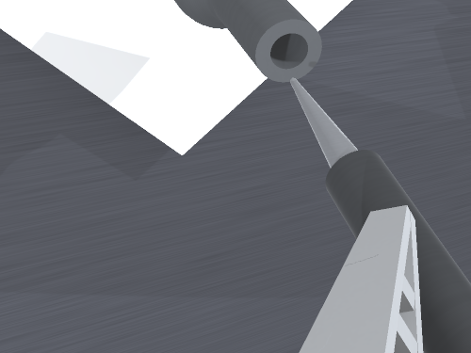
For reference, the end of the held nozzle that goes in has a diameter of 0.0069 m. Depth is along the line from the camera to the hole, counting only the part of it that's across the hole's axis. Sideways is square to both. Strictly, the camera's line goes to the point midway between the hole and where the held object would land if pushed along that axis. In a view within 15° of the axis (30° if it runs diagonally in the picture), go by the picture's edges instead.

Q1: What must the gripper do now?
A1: Tilt the held nozzle's rear end 4° to the right and 3° toward the viewer, pivoting on its tip. Shift the held nozzle 3.7 mm to the right. Then slide it straight in.

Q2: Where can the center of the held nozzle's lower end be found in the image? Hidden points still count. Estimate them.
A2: (292,80)

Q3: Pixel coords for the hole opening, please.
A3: (289,51)

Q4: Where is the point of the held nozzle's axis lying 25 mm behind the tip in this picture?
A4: (336,147)

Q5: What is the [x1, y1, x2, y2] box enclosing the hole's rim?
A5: [270, 33, 308, 68]

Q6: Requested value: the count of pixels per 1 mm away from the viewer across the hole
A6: 3.7

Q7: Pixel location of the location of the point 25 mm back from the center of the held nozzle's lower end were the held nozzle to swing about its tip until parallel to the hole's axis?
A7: (340,137)

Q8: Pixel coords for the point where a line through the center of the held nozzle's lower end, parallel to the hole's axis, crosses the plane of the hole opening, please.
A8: (276,60)
